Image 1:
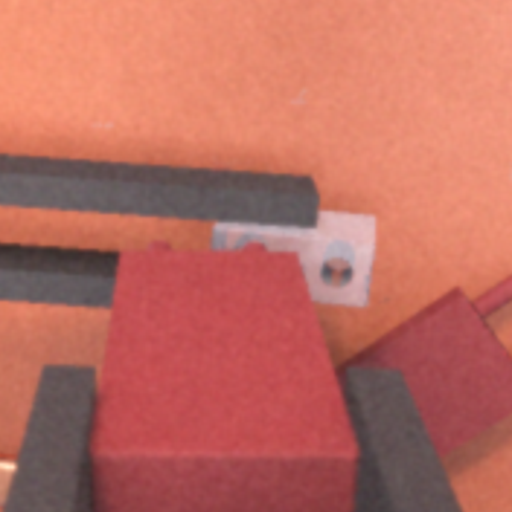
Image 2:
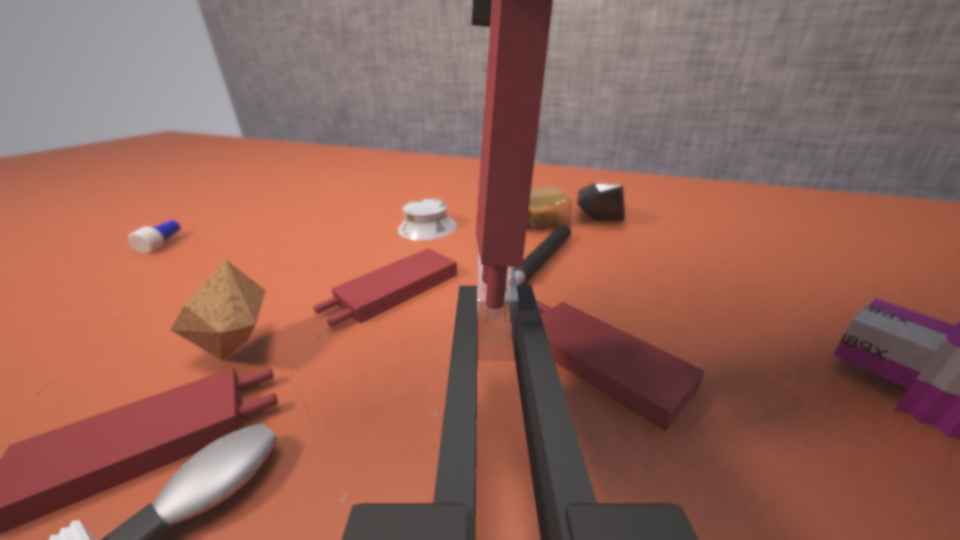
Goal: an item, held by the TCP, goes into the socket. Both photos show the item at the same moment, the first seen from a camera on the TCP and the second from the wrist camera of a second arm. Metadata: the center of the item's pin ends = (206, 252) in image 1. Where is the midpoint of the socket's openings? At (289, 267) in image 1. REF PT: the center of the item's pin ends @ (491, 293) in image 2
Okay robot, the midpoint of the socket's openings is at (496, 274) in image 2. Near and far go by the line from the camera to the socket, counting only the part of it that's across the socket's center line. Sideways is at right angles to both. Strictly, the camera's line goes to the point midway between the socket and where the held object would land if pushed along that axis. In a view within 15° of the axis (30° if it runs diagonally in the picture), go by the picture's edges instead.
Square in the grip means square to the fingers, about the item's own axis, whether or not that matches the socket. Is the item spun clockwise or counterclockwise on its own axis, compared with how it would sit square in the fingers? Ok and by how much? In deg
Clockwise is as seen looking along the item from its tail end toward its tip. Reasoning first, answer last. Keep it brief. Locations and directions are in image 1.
Across its tip, its midline runs from (146, 251) to (267, 253)
Square in the fingers, that would run from (146, 251) to (267, 253)
So it's rolled about 0°
Answer: 0°
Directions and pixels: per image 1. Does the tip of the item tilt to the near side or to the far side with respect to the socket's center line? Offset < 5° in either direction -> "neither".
neither
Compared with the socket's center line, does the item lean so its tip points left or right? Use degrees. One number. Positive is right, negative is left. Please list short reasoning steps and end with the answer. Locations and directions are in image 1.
Tip at (206, 252)
50 mm back along its center line: (214, 372)
If it were straight, that would be at (149, 341)
The difference has a component of 72.2 px right
At about 7.51 px/mm, that's 72.2 / 7.51 = 9.6 mm
Its tail end leans asin(9.6 / 50) = 11° that way, so its tip points left
Answer: -11
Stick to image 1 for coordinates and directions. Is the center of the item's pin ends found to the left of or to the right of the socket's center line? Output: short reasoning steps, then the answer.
Tip at (206, 252), socket at (289, 267)
Gap along the axis ≈ 2.4 mm
Pushed straight in, it lands at (208, 249)
Its miss has a component of 80.7 px left
Scale that way ≈ 5.66 px/mm
Offset = 80.7 / 5.66 = 14.3 mm
Answer: Left
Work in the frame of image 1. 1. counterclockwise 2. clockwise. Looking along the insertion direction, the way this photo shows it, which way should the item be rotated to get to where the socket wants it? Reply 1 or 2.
2
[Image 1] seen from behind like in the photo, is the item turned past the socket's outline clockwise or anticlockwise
anticlockwise
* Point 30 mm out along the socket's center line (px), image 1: (273, 317)
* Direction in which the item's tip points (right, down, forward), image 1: [0.01, -0.37, 0.93]
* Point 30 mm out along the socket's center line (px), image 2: (498, 181)
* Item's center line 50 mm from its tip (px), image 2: (509, 98)
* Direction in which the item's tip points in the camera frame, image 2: [-0.07, 0.94, 0.34]
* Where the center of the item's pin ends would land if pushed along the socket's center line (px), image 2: (491, 300)
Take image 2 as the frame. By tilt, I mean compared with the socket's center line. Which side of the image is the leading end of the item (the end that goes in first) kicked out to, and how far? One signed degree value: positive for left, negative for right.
4°
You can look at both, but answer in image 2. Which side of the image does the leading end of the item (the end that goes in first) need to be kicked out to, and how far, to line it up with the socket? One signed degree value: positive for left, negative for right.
-4°
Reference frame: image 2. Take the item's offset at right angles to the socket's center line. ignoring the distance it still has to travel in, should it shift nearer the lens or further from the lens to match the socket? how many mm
further from the lens, 14.6 mm
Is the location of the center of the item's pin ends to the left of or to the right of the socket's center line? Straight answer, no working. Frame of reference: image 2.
Left
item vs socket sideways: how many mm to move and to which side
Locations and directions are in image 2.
1.2 mm, right
